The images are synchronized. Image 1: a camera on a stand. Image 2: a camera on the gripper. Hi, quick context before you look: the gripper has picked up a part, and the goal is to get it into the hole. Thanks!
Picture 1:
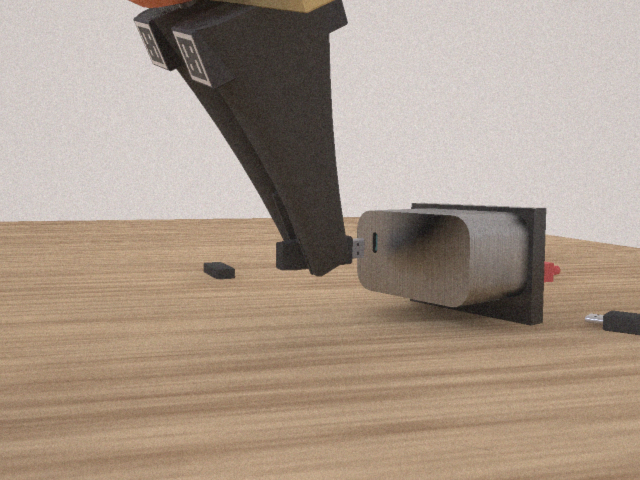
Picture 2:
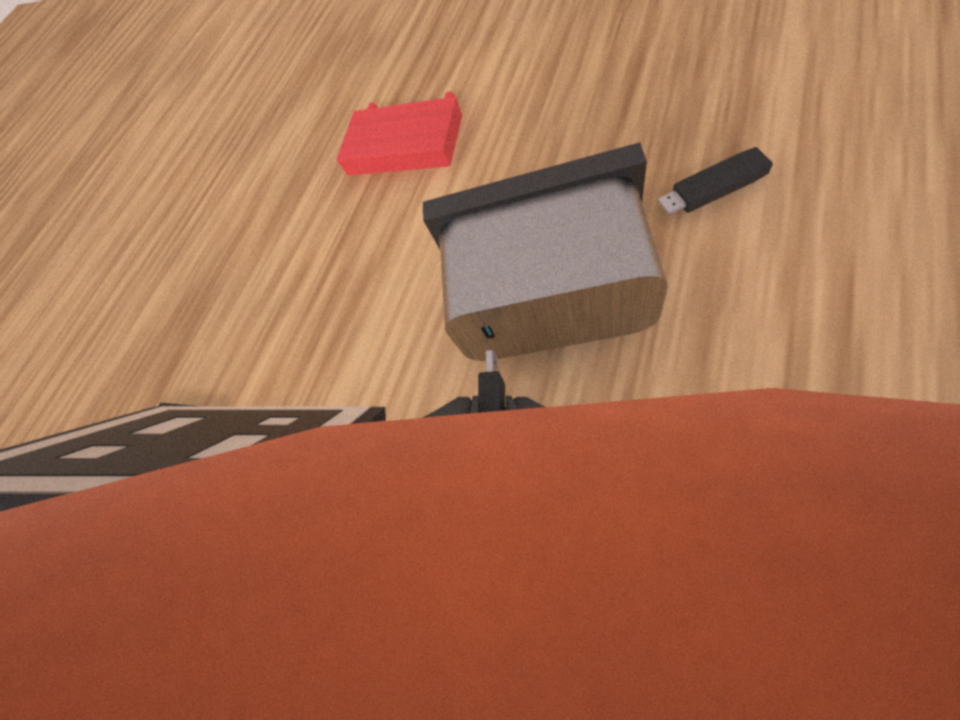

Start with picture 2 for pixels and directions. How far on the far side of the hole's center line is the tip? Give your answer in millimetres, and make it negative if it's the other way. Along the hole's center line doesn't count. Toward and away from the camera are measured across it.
1.7
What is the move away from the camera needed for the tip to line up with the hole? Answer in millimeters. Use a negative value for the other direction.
-1.7
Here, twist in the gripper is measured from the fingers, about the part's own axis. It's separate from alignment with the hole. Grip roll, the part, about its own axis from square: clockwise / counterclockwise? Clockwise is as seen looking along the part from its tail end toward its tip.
counterclockwise
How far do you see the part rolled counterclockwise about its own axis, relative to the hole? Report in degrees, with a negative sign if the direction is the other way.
-3
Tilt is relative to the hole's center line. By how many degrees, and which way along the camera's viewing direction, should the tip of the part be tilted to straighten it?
3° away from the camera
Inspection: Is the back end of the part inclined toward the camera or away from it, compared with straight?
The back end is inclined 3° away from the camera.
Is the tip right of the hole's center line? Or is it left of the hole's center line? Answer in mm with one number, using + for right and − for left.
0.4
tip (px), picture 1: (362, 247)
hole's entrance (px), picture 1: (374, 242)
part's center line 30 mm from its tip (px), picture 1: (299, 254)
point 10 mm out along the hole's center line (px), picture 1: (356, 244)
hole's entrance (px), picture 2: (488, 332)
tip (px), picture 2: (491, 354)
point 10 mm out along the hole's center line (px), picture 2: (491, 363)
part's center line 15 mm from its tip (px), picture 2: (492, 404)
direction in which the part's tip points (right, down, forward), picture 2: [0.00, -0.93, 0.37]
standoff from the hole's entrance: 6.6 mm
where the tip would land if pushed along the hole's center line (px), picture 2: (489, 334)
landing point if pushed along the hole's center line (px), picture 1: (374, 246)
